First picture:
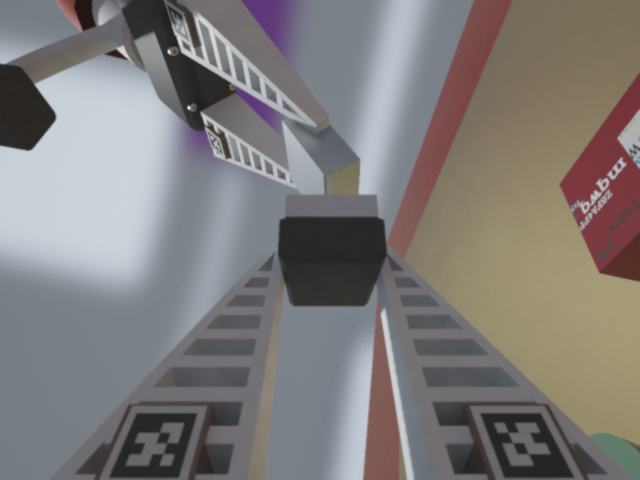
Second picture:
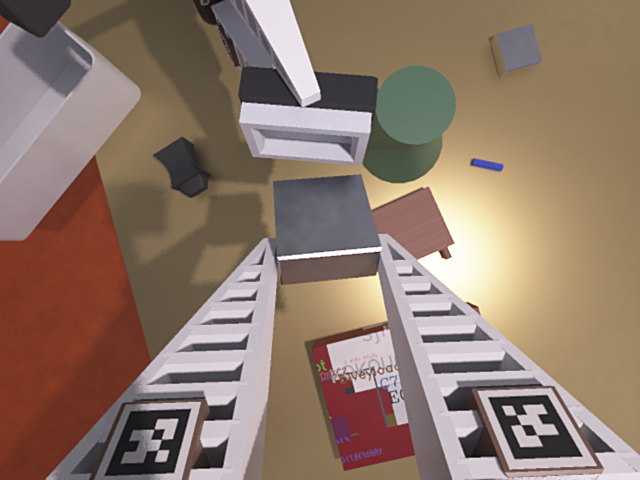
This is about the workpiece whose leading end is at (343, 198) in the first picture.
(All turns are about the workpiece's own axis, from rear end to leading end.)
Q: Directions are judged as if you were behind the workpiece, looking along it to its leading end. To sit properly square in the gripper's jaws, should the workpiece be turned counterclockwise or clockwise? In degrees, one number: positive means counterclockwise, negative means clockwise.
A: 1
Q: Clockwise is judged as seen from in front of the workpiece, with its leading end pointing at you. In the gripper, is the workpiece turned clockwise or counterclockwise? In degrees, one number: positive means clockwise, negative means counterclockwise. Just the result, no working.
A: -1
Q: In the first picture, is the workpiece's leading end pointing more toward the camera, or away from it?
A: toward
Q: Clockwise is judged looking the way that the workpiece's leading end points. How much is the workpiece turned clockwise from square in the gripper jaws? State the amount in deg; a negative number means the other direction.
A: 1
